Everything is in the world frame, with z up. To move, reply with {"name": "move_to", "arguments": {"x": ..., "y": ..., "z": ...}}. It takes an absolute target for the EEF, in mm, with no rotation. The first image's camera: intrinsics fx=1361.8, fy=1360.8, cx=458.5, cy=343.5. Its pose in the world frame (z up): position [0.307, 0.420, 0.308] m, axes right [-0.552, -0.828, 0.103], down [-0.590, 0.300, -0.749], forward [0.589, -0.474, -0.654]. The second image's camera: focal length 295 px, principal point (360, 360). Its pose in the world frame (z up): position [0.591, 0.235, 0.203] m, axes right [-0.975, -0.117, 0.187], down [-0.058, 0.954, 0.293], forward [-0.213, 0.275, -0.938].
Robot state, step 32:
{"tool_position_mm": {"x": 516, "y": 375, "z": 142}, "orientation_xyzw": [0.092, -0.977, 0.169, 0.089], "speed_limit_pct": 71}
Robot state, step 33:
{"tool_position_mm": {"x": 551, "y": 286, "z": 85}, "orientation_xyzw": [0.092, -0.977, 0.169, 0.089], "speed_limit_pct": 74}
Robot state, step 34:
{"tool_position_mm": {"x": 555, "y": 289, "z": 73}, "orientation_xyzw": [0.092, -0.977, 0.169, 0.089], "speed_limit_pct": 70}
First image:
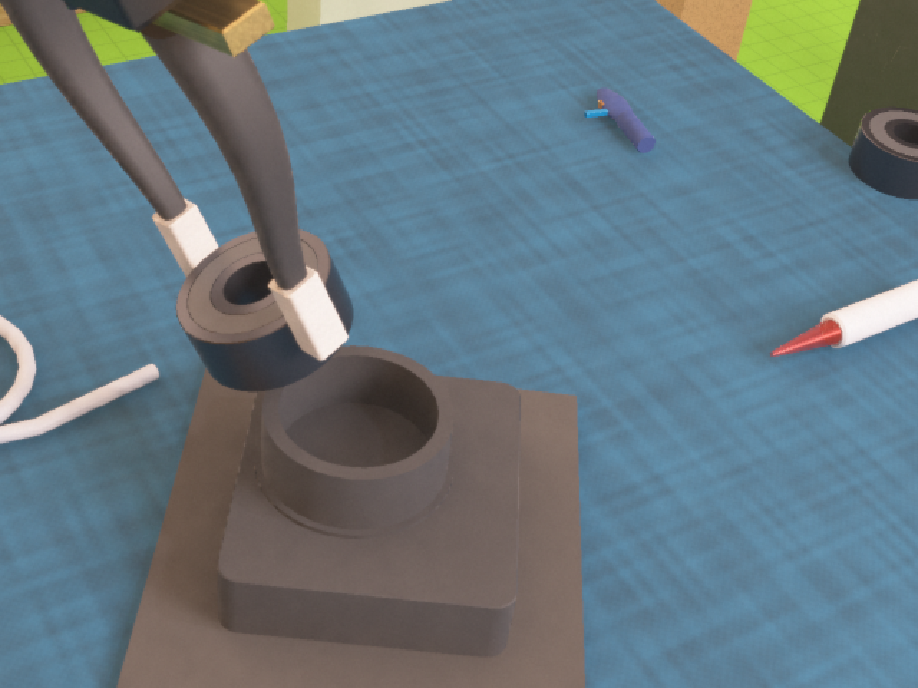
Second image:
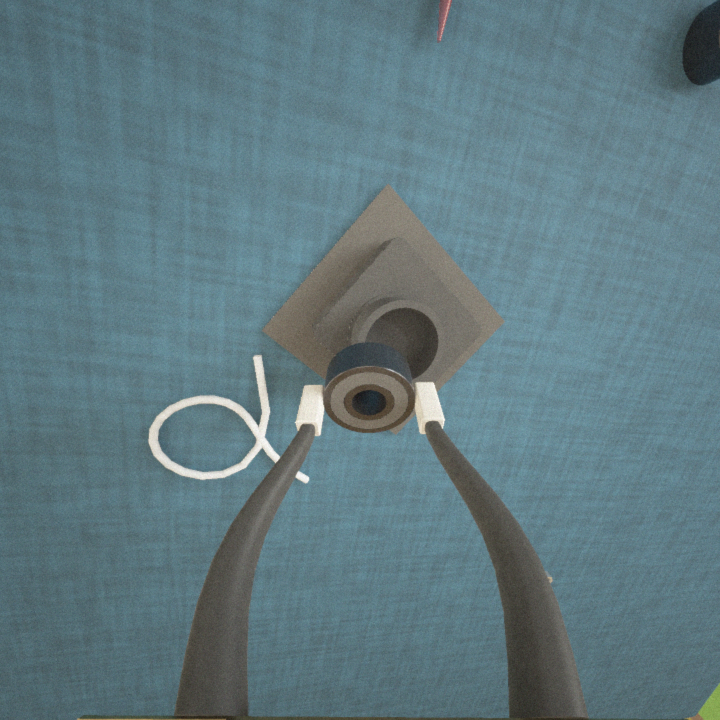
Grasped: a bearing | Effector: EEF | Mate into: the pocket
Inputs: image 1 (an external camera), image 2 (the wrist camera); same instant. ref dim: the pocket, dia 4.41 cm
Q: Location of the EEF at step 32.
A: {"x": 516, "y": 375, "z": 142}
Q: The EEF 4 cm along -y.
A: {"name": "move_to", "arguments": {"x": 555, "y": 249, "z": 73}}
